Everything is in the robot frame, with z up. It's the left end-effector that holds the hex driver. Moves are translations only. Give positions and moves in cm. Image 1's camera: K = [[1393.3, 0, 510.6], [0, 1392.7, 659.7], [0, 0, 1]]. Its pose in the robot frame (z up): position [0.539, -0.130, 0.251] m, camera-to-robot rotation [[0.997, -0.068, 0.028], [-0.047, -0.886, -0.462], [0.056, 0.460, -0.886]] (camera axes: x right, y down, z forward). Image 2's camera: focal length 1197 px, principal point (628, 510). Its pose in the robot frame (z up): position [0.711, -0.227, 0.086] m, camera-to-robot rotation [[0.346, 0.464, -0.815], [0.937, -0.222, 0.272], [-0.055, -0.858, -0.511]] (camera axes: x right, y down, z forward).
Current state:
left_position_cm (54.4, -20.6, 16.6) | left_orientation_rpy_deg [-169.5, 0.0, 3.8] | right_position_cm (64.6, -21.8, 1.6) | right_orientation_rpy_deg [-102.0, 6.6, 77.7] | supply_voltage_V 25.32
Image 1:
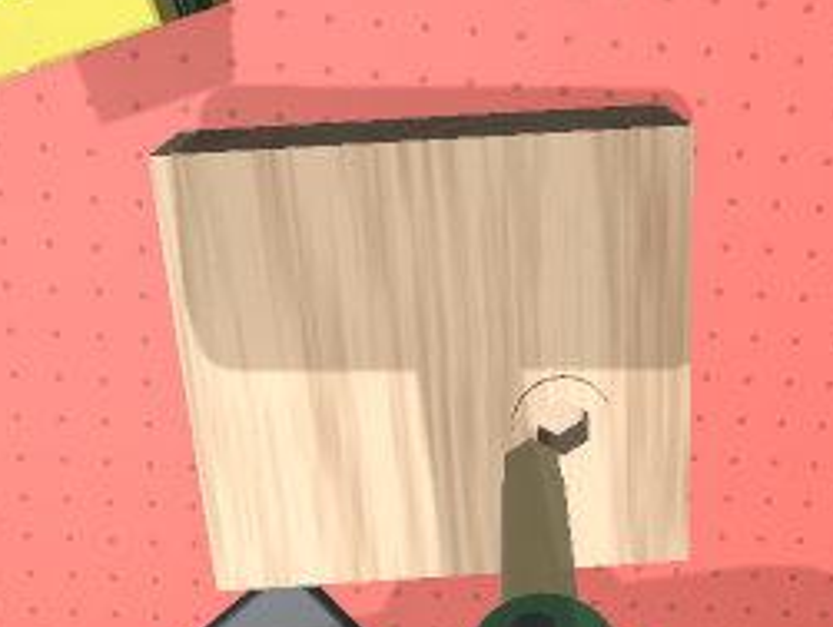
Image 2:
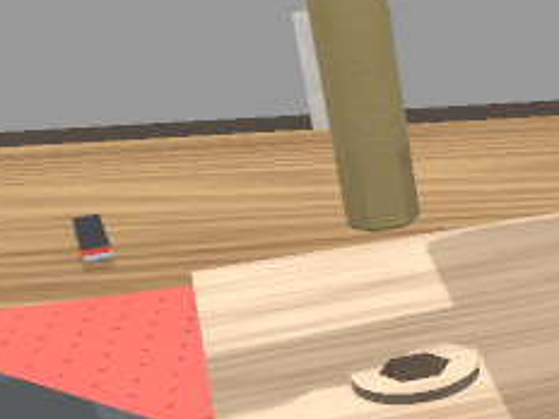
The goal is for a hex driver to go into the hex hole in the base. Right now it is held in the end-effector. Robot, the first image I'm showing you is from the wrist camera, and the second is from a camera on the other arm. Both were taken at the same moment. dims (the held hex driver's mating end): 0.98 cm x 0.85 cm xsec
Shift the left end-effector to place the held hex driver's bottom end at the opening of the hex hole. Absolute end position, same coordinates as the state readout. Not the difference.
(55.1, -20.6, 14.8)
